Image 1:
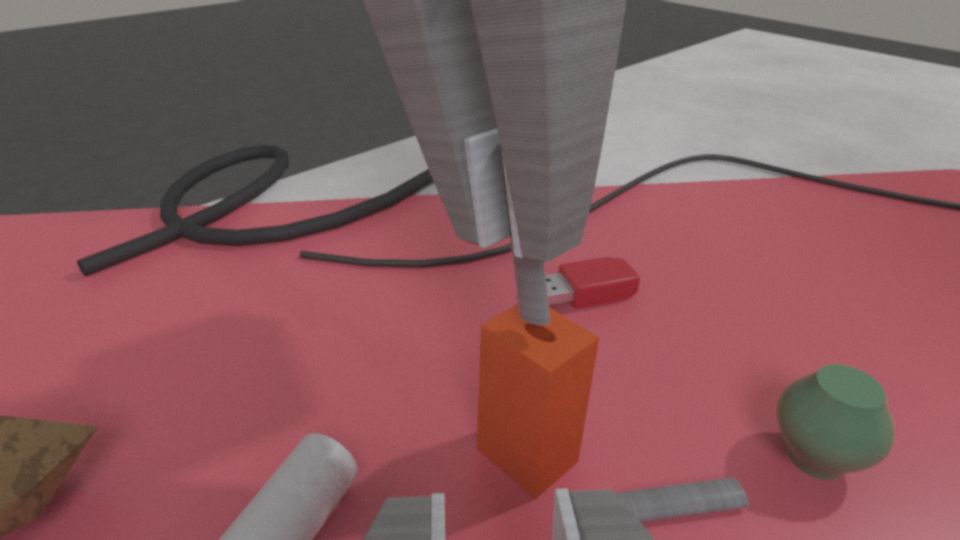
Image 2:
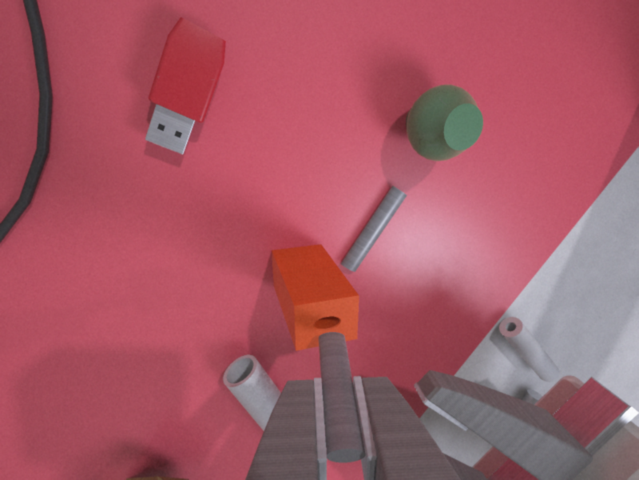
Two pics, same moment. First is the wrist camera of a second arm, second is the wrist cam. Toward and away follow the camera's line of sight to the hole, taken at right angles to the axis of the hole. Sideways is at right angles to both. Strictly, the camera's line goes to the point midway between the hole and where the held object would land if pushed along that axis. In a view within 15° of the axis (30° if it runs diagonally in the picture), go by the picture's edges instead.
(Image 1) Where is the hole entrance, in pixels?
(539, 331)

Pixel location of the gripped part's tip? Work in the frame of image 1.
(534, 318)

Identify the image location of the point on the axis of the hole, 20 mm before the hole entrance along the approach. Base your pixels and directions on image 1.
(546, 258)

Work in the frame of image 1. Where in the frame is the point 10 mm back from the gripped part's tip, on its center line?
(530, 278)

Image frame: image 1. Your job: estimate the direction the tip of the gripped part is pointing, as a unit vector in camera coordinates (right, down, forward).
[0.14, 0.91, 0.39]

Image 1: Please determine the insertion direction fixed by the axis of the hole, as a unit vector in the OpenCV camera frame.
[-0.02, 0.84, 0.55]

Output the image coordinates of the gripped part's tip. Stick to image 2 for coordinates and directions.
(331, 337)

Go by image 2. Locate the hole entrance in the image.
(327, 323)

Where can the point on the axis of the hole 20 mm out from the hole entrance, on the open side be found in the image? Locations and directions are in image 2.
(349, 365)

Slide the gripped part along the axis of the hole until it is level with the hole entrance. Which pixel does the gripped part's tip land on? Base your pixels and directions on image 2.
(327, 328)

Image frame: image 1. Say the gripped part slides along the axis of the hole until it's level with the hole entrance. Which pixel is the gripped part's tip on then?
(533, 334)

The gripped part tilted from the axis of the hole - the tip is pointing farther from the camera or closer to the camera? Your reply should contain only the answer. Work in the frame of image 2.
Farther

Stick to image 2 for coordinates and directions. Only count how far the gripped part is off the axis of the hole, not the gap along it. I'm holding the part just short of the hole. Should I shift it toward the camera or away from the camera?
I should shift it toward the camera.

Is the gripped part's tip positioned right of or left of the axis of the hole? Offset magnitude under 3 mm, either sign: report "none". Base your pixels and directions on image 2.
none

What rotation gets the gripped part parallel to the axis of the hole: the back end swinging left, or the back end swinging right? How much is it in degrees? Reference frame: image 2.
Right, 12°
